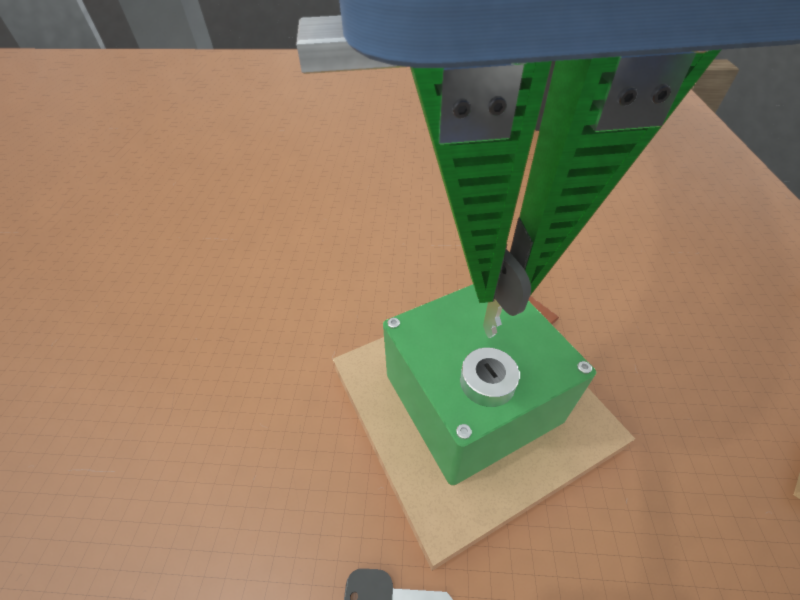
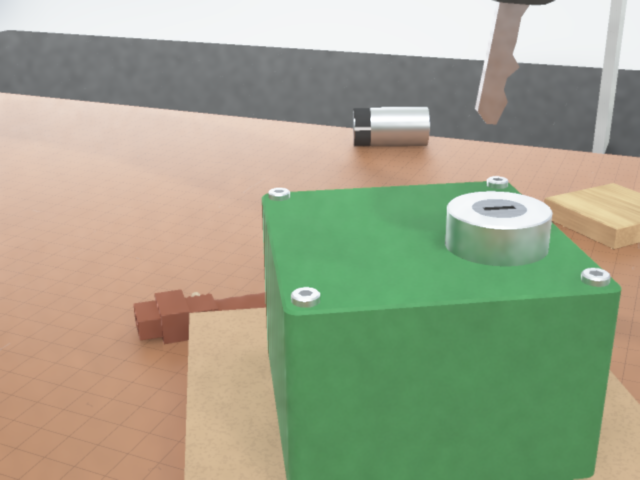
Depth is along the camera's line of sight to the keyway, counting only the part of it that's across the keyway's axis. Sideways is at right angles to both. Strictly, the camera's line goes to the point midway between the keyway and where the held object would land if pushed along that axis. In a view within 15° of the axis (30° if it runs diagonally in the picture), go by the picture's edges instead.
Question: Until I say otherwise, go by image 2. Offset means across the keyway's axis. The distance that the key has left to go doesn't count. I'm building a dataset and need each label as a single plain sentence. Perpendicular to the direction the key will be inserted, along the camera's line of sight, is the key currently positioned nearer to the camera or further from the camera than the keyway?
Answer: It is positioned nearer to the camera.
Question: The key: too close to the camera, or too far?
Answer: Too close
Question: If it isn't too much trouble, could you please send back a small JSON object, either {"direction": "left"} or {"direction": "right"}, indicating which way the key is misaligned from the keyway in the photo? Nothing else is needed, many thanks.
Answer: {"direction": "left"}
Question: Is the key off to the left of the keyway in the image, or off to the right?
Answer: It's off to the left.
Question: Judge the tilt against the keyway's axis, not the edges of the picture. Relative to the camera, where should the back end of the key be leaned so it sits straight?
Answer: Away from the camera
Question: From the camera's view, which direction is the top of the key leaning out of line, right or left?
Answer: Right
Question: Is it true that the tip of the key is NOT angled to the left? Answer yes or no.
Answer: no
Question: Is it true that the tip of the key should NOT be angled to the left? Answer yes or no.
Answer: yes
